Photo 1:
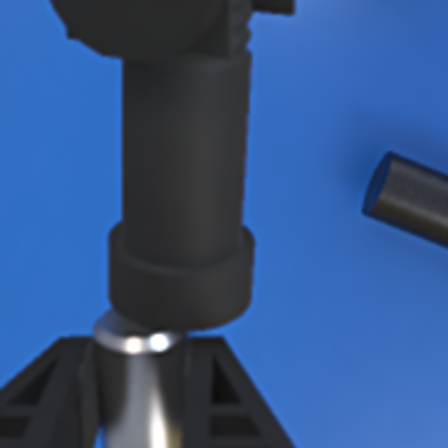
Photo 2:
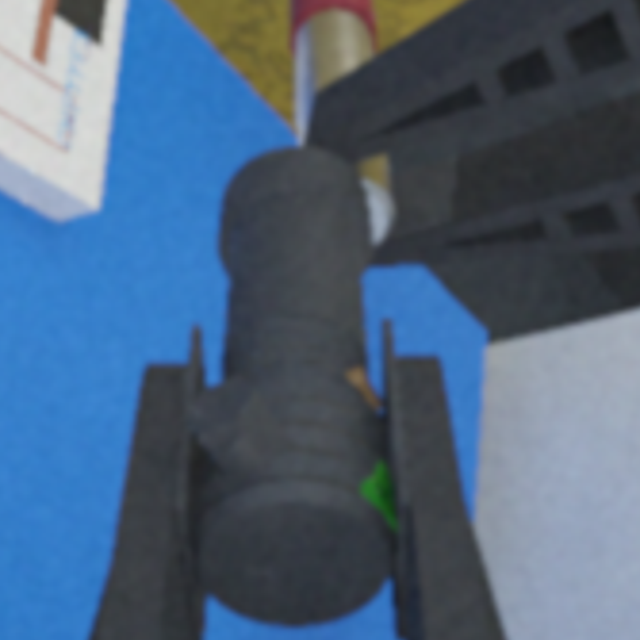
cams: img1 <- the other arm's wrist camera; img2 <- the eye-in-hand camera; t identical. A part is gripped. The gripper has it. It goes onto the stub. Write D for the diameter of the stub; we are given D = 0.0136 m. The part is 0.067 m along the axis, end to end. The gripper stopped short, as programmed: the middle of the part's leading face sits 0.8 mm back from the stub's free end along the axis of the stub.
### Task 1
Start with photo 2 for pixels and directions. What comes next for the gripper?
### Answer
Tilt the part's tail end 3° away from the viewer, pivoting on its leading end. Shift the part 0.0072 m to the right and 0.0029 m away from the viewer. Then push it straight on.
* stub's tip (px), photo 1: (139, 319)
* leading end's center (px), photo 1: (180, 295)
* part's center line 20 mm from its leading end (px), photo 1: (183, 169)
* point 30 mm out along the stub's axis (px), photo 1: (128, 118)
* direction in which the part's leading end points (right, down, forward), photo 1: [-0.04, 0.87, 0.48]
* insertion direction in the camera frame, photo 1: [0.01, 0.88, 0.47]
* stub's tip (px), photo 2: (347, 222)
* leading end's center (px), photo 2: (295, 210)
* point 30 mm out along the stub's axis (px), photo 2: (356, 362)
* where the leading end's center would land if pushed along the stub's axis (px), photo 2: (295, 207)
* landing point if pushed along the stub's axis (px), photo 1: (180, 300)
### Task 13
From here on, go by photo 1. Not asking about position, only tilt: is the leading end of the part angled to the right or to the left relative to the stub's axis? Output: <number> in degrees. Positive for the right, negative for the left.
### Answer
-3
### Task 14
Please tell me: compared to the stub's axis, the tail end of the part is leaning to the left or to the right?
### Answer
right
